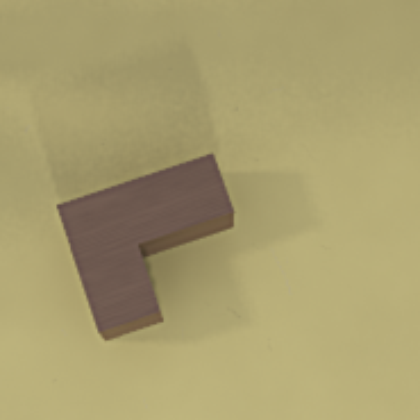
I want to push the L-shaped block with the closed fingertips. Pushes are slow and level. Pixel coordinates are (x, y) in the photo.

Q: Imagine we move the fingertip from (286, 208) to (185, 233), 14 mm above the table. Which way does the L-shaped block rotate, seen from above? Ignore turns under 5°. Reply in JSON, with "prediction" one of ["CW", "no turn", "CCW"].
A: {"prediction": "no turn"}
